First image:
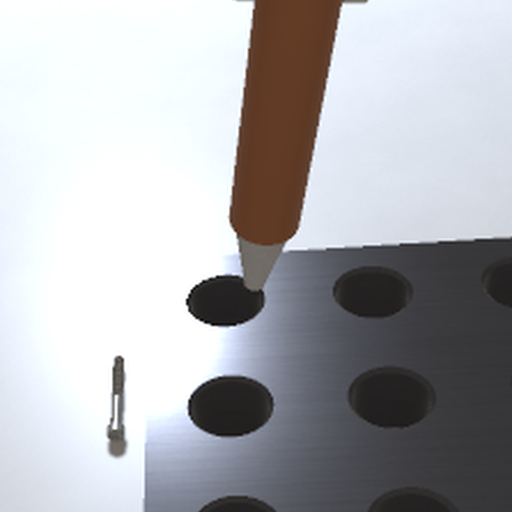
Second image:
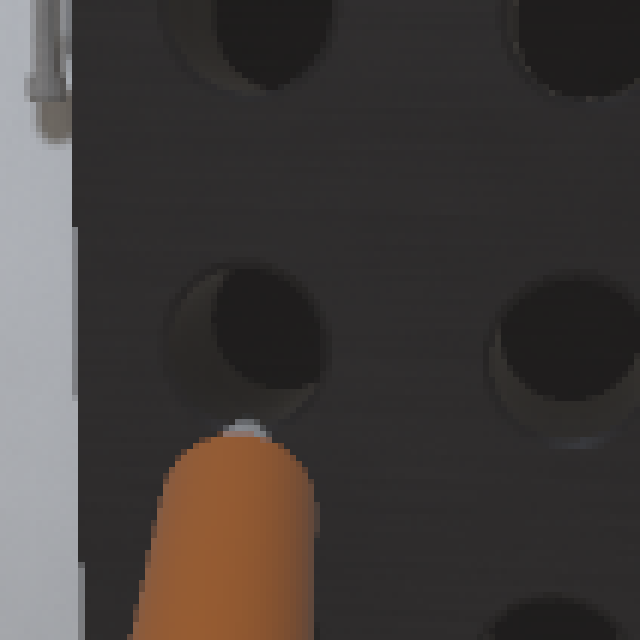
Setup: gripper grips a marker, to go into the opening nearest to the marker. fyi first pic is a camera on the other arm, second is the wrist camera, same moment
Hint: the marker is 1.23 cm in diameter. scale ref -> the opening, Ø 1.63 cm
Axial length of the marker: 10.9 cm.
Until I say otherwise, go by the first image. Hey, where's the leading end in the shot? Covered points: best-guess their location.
(251, 302)
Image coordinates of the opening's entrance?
(230, 405)
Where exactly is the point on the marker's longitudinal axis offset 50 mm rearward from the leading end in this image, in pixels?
(284, 87)
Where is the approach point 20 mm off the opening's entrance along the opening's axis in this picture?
(226, 335)
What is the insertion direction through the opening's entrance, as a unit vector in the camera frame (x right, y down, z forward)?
[0.08, 0.66, 0.75]
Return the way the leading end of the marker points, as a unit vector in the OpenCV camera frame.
[-0.04, 0.54, 0.84]
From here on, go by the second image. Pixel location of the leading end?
(248, 421)
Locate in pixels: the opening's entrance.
(245, 349)
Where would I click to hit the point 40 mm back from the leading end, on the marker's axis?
(228, 594)
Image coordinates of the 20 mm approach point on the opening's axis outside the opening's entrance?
(212, 375)
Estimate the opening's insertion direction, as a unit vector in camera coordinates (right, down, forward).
[0.12, -0.31, 0.94]
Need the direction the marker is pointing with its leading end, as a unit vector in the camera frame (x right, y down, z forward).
[0.00, -0.46, 0.89]
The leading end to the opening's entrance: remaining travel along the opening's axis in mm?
30 mm
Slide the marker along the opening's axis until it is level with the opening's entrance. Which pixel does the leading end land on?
(292, 375)
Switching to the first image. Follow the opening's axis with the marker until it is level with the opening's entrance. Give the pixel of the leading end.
(254, 412)
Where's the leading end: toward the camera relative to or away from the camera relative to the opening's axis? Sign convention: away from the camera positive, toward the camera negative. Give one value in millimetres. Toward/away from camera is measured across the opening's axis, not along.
-2
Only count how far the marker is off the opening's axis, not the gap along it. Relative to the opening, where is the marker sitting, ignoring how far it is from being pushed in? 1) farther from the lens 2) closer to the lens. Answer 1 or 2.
2
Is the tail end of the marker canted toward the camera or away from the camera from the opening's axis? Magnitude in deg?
Toward, 9°
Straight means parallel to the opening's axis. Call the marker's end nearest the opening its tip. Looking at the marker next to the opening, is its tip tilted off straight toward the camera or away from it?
Its tip is tilted off away from the camera.
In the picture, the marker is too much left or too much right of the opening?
Too much right
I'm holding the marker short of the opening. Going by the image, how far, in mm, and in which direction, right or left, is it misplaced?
5 mm, right
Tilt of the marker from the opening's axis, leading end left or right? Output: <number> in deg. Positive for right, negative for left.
-7
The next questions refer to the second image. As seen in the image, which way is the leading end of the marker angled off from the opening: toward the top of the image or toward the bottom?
top
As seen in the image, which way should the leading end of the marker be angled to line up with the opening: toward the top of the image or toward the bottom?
bottom
